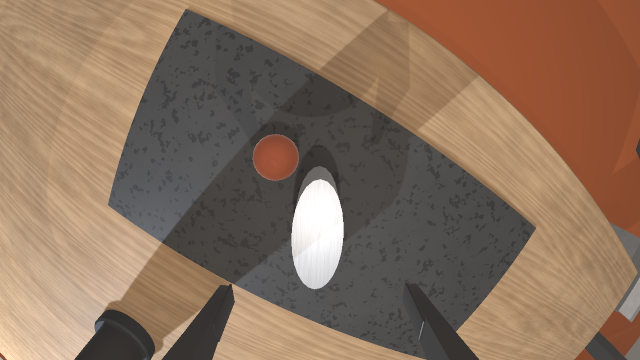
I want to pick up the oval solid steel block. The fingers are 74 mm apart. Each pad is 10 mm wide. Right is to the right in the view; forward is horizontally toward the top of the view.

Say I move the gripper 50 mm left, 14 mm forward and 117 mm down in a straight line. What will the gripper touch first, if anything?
The oval solid steel block
